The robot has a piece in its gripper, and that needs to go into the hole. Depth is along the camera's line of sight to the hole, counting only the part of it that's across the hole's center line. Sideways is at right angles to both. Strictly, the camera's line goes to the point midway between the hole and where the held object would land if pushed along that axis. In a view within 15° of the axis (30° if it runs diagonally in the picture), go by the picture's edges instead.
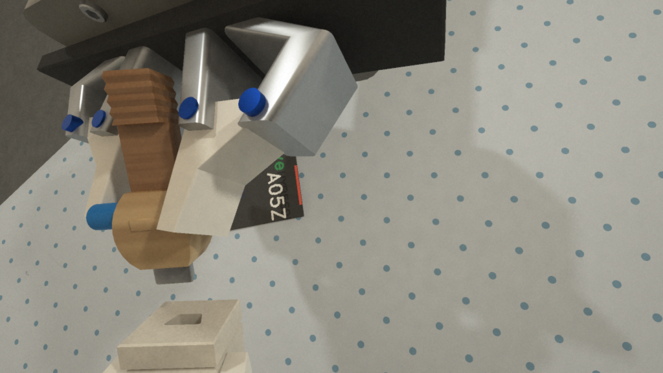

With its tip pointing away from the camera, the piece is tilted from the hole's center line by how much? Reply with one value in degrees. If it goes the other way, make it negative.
0
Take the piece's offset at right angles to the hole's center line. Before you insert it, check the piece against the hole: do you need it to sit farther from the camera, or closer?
Farther
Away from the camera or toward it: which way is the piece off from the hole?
toward
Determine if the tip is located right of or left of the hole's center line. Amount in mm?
Left, 0.5 mm
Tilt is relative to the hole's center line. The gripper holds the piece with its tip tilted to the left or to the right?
The tip is tilted to the right.
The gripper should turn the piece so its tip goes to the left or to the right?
So the tip goes to the left.
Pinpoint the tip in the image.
(178, 279)
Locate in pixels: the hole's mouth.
(186, 319)
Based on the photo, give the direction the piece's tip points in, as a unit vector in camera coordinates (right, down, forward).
[0.07, 0.98, 0.18]
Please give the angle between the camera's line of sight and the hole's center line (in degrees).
59°
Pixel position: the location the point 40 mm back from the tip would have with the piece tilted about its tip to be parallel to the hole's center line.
(157, 108)
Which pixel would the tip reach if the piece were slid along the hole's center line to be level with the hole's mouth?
(184, 322)
